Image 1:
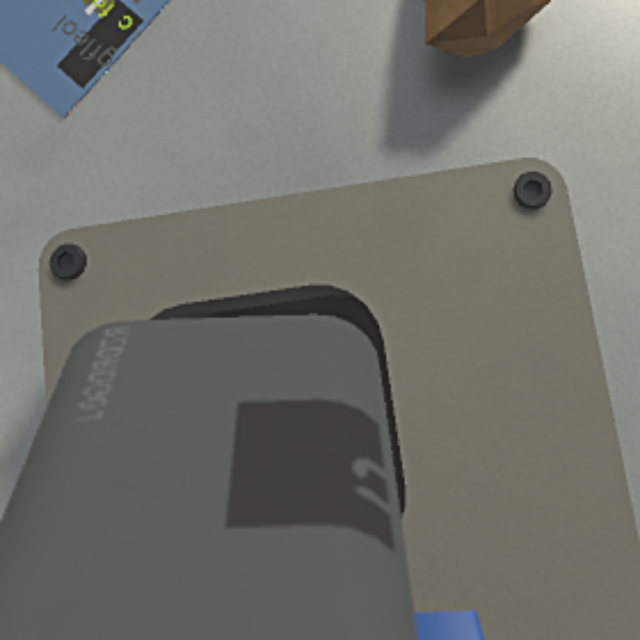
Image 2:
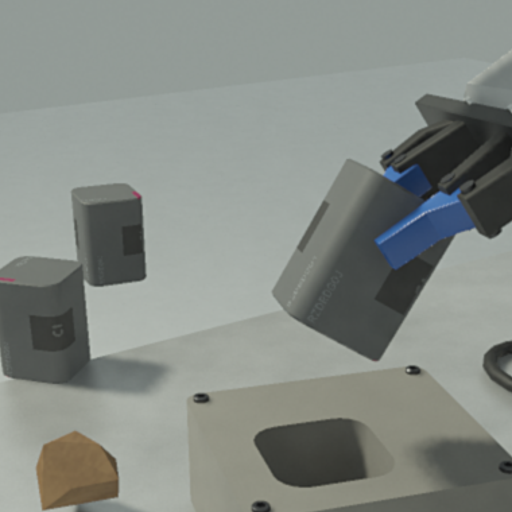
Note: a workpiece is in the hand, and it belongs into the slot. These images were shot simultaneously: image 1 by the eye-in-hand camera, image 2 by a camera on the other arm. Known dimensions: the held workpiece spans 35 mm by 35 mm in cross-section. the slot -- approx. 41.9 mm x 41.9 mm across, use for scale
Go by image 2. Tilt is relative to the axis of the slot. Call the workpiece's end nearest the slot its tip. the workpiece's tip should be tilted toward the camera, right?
no

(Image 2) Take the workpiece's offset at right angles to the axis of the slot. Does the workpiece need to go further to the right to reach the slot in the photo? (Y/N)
Y

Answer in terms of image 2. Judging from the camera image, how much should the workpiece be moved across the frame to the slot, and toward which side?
1.3 mm toward the right

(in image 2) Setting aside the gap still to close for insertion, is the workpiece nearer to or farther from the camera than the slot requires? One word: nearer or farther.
farther

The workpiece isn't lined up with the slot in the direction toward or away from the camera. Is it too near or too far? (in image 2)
Too far

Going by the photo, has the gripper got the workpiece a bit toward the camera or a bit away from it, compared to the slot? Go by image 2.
A bit away from the camera, 3.7 mm.

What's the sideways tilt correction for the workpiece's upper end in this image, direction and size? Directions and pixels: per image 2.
Left, 28°
